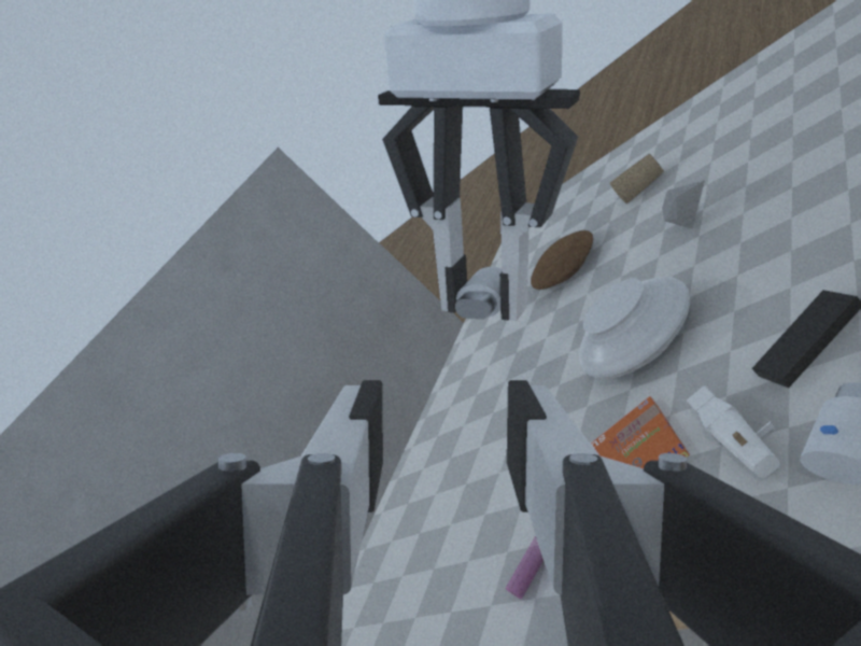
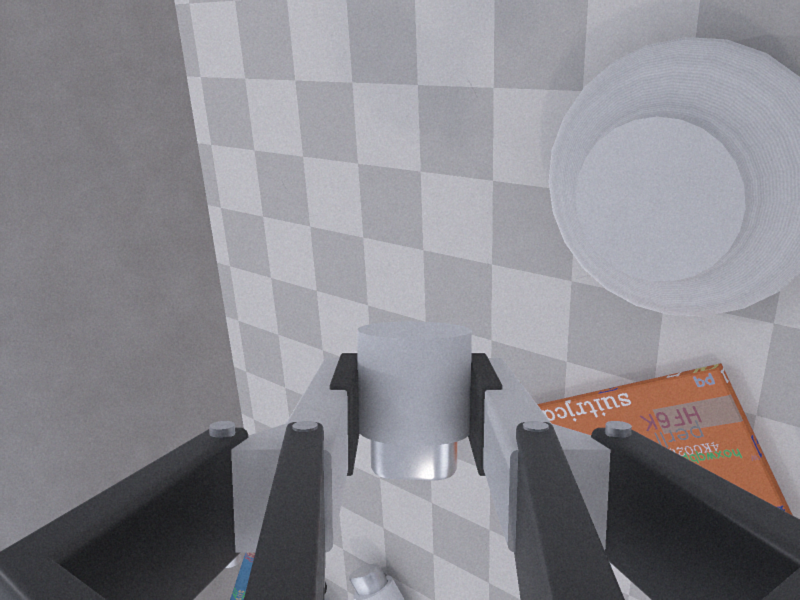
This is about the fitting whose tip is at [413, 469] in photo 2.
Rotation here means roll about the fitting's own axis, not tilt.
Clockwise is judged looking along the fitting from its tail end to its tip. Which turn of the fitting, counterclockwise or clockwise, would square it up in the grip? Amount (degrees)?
5 deg counterclockwise

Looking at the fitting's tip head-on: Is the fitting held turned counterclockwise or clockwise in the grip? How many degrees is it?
5 deg counterclockwise

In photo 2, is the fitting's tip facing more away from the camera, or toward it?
Away

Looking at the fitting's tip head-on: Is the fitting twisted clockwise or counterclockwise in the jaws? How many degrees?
5 deg counterclockwise

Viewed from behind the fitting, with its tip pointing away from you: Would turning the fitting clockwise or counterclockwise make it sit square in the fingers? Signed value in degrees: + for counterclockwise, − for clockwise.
5
